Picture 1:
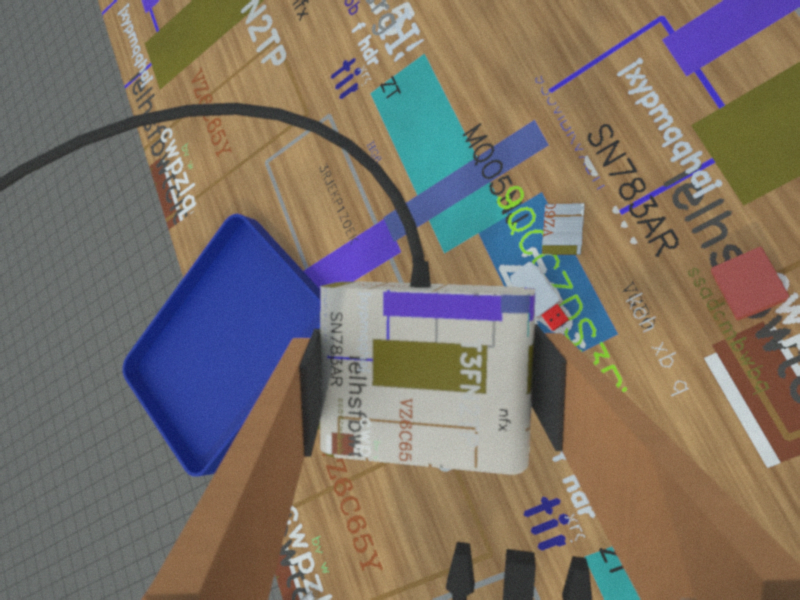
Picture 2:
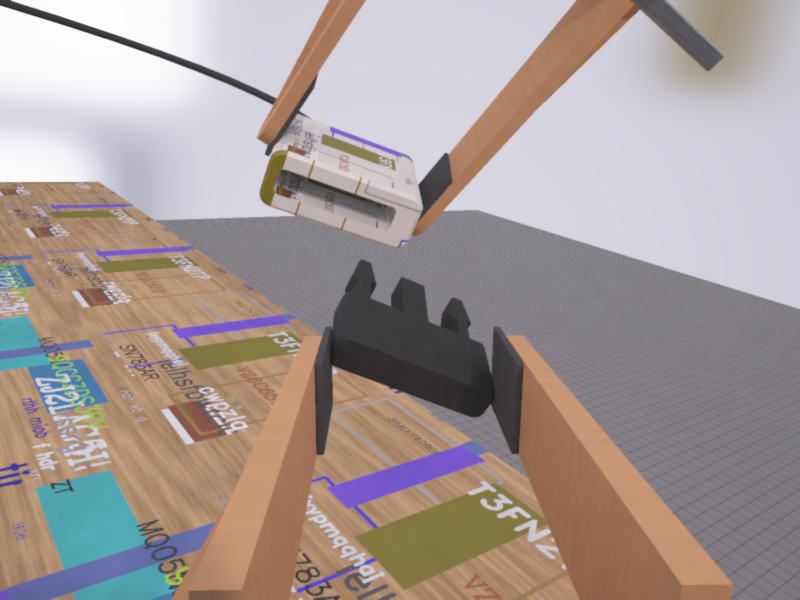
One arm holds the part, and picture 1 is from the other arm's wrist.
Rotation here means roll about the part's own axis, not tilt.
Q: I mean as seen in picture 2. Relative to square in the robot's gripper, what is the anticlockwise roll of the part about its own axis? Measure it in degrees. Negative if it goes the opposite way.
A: -25

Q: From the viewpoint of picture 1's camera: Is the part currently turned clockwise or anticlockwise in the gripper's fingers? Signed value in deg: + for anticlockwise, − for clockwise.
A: 25

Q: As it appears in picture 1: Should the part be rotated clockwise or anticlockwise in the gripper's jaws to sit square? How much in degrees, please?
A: 25 degrees clockwise

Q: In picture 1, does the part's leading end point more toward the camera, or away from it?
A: Toward

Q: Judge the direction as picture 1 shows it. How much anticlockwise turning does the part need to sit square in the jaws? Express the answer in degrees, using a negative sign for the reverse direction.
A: -25
